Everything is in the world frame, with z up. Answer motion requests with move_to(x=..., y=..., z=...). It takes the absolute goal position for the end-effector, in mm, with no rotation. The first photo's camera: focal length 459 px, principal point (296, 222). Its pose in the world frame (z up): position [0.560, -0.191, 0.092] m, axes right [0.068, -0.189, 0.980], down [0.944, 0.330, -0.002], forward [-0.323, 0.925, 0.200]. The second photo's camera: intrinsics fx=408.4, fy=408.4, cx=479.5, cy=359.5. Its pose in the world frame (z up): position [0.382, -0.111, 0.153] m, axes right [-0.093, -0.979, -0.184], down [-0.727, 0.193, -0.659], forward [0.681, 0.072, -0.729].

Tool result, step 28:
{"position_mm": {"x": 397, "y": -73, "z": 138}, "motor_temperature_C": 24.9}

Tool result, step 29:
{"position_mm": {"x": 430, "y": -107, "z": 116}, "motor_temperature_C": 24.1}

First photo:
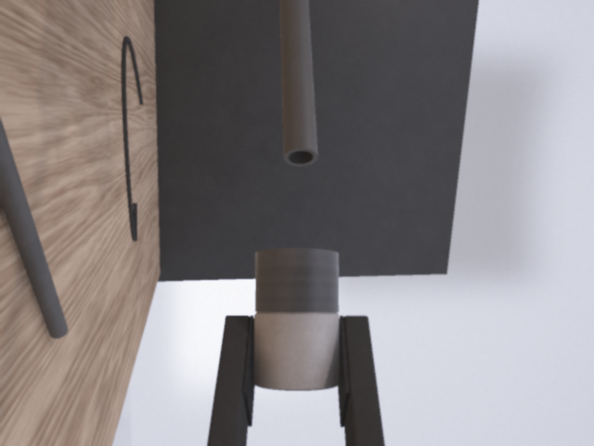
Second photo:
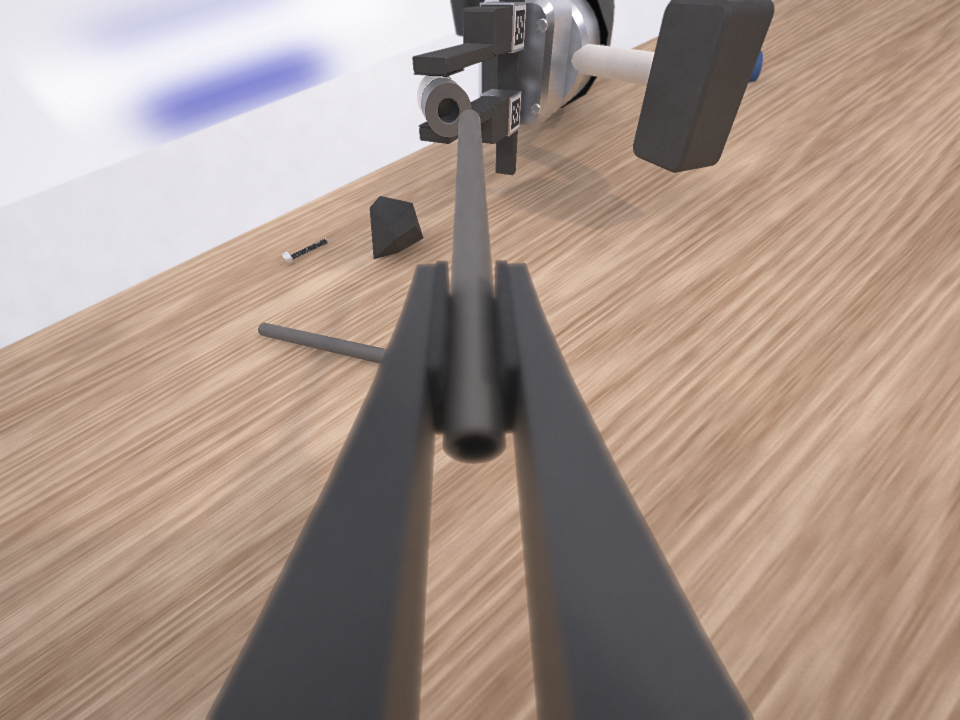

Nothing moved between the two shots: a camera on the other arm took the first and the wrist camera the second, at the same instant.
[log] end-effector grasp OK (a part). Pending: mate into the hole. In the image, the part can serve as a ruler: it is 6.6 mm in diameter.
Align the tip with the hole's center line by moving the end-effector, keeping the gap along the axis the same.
move_to(x=430, y=-104, z=116)
